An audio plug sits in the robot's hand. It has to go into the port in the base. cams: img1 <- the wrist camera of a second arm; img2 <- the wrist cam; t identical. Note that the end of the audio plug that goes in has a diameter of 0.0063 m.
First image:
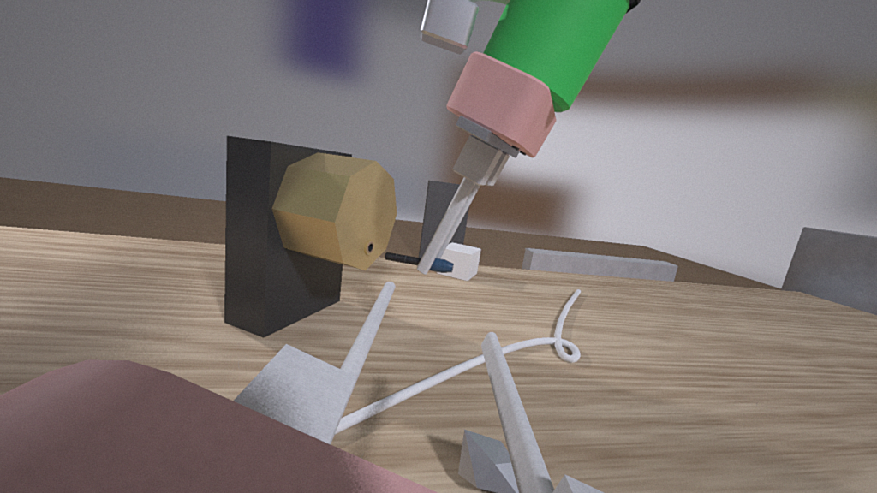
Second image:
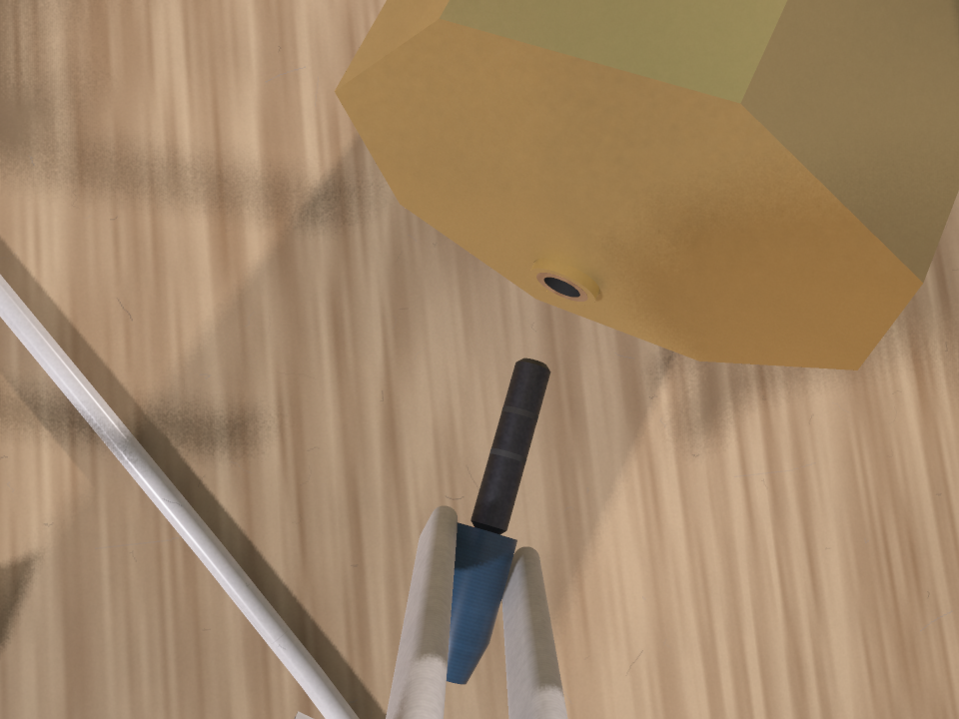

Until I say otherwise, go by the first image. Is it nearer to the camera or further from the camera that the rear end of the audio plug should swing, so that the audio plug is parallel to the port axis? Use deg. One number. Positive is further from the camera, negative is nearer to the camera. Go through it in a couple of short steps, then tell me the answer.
If it were straight, the audio plug would be seen about 63° from end-on
It's seen about 72° from end-on
Its rear end leans 72 - 63 = 9° further from the camera, so its tip points nearer to the camera
Answer: -9
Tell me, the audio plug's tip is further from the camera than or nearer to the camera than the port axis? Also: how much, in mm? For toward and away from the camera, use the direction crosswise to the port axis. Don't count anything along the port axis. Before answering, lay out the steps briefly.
The first image: tip at [385, 255], port at [370, 247]
The second image: tip at [534, 362], port at [562, 287]
Let g be the gap along the axis, d the offset away from the first image's camera, and s the offset downward in the first image
s ≈ 3.6 mm
In the first image it looks 12.8 mm out along the axis: 0.87 g + 0.5 d = 12.8
In the second image it looks 1.4 mm across the axis (right is positive): 0.91 d - 0.41 s = 1.4
Solving: g = 12.9 mm, d = 3.2 mm
Answer: Further, 3.2 mm
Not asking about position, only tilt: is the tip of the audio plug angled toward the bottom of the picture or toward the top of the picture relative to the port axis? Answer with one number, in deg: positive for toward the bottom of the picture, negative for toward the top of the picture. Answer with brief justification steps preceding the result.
Tip at [385, 255]
50 mm back along its center line: [447, 266]
If it were straight, that would be at [444, 270]
The difference has a component of 3.9 px toward the top of the picture
At about 1.34 px/mm, that's 3.9 / 1.34 = 2.9 mm
Its rear end leans asin(2.9 / 50) = 3° that way, so its tip points toward the bottom of the picture
Answer: 3
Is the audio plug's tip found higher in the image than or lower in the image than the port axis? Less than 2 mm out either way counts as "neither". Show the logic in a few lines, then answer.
Tip at [385, 255], port at [370, 247]
Gap along the axis ≈ 13.0 mm
Pushed straight in, it lands at [371, 252]
Its miss has a component of 4.6 px toward the bottom of the picture
Scale that way ≈ 1.26 px/mm
Offset = 4.6 / 1.26 = 3.7 mm
Answer: Lower
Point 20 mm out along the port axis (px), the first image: [392, 252]
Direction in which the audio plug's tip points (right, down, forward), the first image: [-0.97, -0.16, 0.17]
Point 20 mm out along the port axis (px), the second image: [512, 390]
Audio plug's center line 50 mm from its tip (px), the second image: [453, 651]
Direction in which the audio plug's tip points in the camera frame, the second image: [0.28, -0.94, 0.20]
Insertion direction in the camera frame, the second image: [0.43, -0.88, 0.20]
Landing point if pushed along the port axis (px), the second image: [565, 297]
